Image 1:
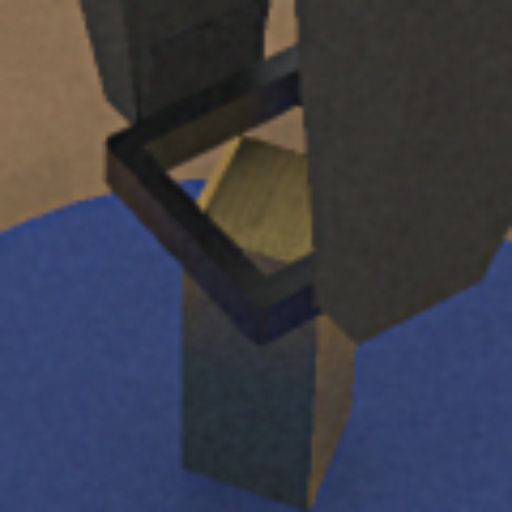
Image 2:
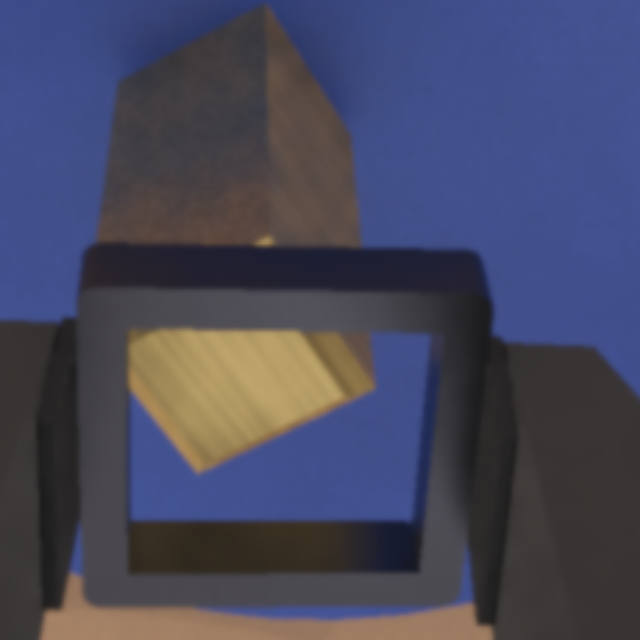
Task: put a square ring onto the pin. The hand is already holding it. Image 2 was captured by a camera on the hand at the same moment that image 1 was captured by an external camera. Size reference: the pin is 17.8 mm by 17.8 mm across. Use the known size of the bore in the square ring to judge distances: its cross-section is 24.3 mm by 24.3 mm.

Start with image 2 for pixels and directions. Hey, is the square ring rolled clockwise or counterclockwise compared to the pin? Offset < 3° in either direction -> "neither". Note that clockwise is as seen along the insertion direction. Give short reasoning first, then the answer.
Across its leading end, its midline runs from (84, 405) to (466, 408)
Matched to the pin, that would run from (116, 487) to (446, 323)
So it's rolled about 33° clockwise
So: Clockwise

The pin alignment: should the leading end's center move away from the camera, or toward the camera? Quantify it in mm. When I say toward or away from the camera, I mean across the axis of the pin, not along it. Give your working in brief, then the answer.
Image 2: leading end at (278, 407), pin at (232, 374)
Image 1: leading end at (281, 206), pin at (276, 188)
Let g be the gap along the axis, d the offset away from image 2's camera, and s the offset to the right in image 2
s ≈ 3.8 mm
In image 2 it looks 2.7 mm out along the axis: 0.58 g + 0.81 d - 0.02 s = 2.7
In image 1 it looks -2.1 mm out along the axis: 0.69 g - 0.48 d - 0.54 s = -2.1
Solving: g = 1.5 mm, d = 2.3 mm
So: Toward, 2.3 mm

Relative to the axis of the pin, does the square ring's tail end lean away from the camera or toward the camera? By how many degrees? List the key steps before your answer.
If it were straight, the square ring would be seen about 37° from end-on
It's seen about 36° from end-on
Its tail end leans 37 - 36 = 1° toward the camera, so its leading end points away from the camera
So: Toward, 1°
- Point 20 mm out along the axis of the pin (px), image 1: (280, 69)
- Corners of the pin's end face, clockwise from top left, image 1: (242, 135), (347, 166), (311, 244), (203, 210)
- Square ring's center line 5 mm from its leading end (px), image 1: (283, 177)
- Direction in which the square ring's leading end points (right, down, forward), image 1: [0.02, 0.82, 0.58]
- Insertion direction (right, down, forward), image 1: [0.04, 0.82, 0.57]
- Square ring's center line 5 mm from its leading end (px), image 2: (279, 443)
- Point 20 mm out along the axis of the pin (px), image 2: (229, 532)
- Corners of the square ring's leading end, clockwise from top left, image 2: (81, 239), (485, 247), (450, 553), (87, 553)
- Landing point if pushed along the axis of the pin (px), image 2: (277, 396)
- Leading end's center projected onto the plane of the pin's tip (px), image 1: (281, 215)

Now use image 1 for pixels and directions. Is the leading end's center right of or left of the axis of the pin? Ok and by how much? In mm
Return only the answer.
Right, 0.8 mm

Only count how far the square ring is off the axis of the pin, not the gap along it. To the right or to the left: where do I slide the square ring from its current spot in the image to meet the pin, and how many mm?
To the left, 0.8 mm
